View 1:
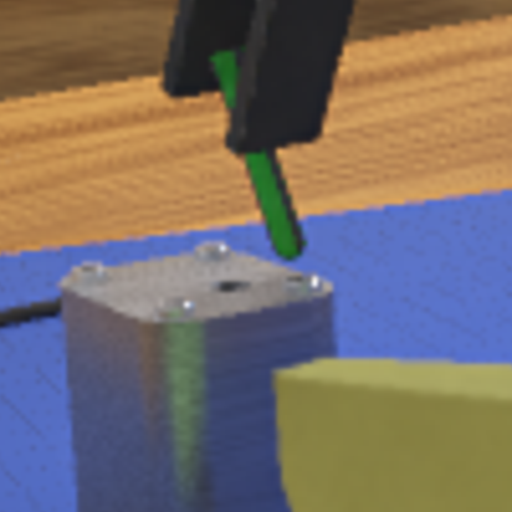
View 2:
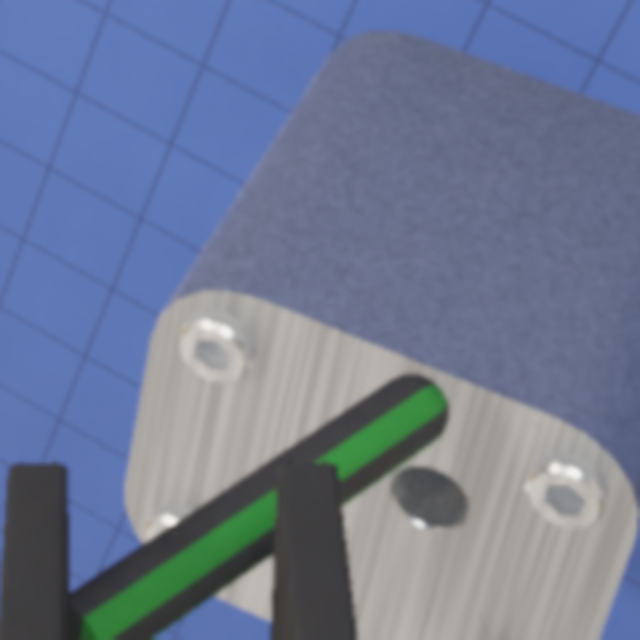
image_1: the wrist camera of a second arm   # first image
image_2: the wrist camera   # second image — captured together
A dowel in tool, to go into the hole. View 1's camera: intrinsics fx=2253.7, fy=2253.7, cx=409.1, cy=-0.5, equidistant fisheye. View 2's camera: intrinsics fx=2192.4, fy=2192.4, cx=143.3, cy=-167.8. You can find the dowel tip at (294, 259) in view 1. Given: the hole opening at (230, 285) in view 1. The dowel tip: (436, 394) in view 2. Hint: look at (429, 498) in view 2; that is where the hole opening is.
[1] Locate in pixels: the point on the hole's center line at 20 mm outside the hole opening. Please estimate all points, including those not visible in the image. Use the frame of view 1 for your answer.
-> (223, 154)
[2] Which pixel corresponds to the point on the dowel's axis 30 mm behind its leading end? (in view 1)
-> (233, 76)
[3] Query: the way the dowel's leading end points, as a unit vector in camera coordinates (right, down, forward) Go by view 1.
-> [0.32, 0.92, -0.21]
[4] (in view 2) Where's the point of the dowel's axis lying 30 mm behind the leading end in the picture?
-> (120, 609)
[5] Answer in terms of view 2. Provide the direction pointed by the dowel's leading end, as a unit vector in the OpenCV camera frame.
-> [0.75, -0.31, 0.58]
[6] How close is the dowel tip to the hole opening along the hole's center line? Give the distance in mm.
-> 1.9 mm
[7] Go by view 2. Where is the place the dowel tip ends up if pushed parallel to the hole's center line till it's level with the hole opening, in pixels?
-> (444, 378)
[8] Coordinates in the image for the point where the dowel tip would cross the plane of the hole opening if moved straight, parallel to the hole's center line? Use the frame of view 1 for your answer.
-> (294, 271)
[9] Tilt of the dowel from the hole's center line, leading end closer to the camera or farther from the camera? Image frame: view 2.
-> Closer
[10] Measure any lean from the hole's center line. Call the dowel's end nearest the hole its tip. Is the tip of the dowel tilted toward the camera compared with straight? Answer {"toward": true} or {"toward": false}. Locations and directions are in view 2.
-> {"toward": true}
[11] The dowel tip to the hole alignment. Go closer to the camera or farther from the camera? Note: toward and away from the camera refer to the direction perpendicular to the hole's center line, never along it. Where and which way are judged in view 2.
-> Farther
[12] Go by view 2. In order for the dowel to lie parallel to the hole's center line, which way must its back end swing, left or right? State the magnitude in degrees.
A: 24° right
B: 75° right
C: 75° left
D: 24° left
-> A
